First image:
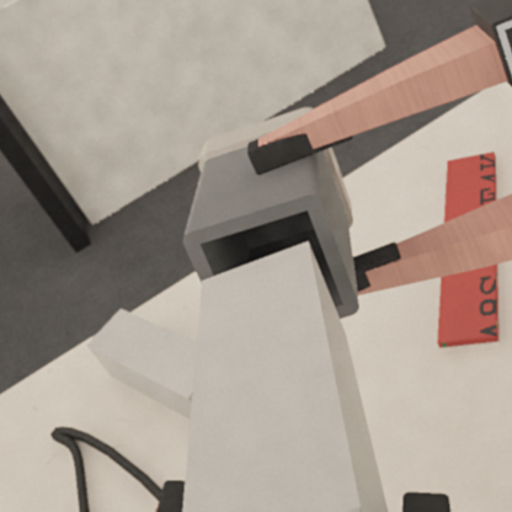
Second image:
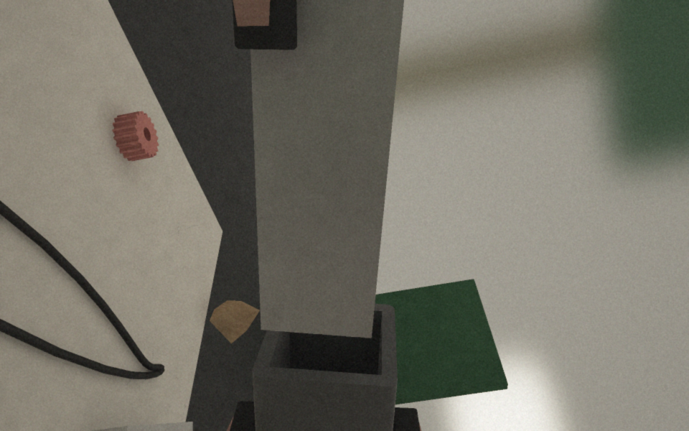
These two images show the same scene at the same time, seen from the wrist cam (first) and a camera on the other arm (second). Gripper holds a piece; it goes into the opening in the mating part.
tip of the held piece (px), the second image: [321, 302]
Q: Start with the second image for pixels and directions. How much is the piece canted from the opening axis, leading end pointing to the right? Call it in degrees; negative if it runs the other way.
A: -1
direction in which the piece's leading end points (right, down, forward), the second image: [-0.05, 0.89, 0.46]
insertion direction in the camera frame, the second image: [-0.03, 0.92, 0.38]
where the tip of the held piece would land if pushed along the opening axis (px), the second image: [320, 335]
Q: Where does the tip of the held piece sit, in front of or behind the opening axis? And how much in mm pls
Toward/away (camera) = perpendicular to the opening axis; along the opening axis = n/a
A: 0.3 mm behind
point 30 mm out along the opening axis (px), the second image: [333, 231]
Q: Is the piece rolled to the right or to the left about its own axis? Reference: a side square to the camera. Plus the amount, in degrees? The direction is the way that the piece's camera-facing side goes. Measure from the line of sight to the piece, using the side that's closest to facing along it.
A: 4° left
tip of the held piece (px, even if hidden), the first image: [275, 306]
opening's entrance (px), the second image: [330, 336]
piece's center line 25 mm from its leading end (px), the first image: [280, 368]
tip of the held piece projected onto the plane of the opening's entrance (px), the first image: [276, 283]
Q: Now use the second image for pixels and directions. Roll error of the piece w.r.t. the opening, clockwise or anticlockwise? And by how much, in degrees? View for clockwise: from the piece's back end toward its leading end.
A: 1° anticlockwise
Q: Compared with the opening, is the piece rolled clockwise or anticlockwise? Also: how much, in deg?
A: 1° anticlockwise
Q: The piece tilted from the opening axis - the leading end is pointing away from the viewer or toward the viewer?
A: away
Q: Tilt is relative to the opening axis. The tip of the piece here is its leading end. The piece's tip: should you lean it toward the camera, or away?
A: toward
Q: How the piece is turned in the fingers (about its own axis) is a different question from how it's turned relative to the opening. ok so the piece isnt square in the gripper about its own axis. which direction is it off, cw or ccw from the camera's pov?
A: ccw
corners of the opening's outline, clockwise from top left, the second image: [288, 304], [382, 311], [381, 375], [268, 366]
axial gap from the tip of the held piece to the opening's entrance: 10.2 mm
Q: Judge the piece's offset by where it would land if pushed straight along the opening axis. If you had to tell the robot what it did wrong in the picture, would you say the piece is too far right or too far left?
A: I'd say it's too far left.
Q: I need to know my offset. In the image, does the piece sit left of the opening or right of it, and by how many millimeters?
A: Left of it, 2.5 mm
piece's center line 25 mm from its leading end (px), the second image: [324, 215]
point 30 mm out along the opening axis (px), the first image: [268, 348]
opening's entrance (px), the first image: [272, 274]
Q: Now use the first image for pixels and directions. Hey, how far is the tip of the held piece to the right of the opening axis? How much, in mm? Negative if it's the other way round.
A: 0.9
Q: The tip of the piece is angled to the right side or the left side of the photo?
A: It is angled to the left side.
